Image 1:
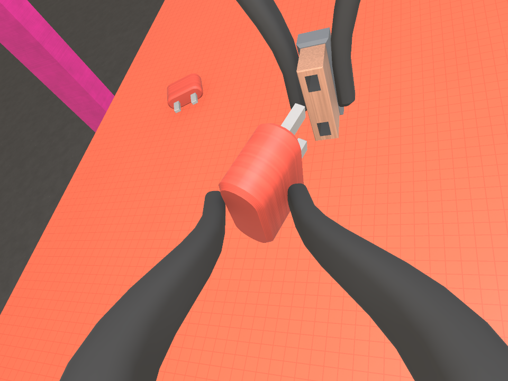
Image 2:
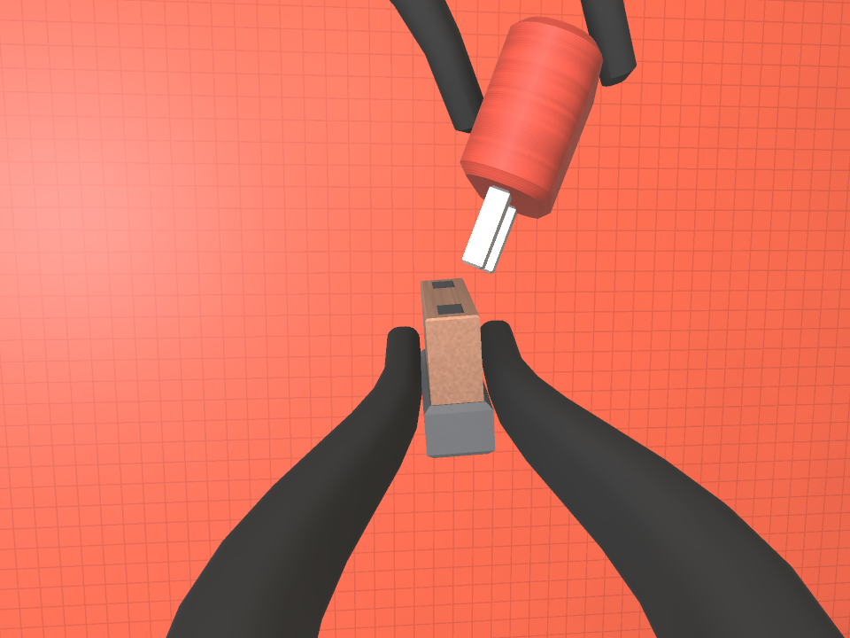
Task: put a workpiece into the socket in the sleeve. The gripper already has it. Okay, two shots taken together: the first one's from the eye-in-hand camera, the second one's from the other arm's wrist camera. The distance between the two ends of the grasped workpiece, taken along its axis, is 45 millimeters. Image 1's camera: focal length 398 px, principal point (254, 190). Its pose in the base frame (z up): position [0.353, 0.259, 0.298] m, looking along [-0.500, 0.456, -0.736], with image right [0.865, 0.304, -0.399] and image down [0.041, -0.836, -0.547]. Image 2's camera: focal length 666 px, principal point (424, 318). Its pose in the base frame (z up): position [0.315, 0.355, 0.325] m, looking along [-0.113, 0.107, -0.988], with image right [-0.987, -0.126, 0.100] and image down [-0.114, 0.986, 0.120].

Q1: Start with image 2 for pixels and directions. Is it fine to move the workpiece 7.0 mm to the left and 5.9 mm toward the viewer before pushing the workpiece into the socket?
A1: No. Tilt the workpiece's rear end 24° to the left and 11° toward the viewer, pivoting on its tip. Roll it 15° anticlockwise, as seen from its rear end. Then make that move, and push it straight in.
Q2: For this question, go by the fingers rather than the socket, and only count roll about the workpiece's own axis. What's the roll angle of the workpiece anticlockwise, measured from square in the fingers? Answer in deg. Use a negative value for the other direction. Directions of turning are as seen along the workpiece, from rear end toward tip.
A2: +9
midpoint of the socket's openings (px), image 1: (318, 107)
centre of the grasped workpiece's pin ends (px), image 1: (302, 127)
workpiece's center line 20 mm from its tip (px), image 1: (278, 166)
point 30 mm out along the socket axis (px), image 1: (313, 161)
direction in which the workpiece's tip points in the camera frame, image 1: [0.50, -0.79, 0.34]
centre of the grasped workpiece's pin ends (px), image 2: (478, 268)
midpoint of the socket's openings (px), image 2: (446, 295)
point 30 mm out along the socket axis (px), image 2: (436, 142)
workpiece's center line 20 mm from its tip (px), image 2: (513, 177)
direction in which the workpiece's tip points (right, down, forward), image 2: [-0.35, 0.93, 0.09]
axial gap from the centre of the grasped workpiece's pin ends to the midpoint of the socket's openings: 4.0 mm
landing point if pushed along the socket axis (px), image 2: (479, 287)
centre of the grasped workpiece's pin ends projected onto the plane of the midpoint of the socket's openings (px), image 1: (303, 120)
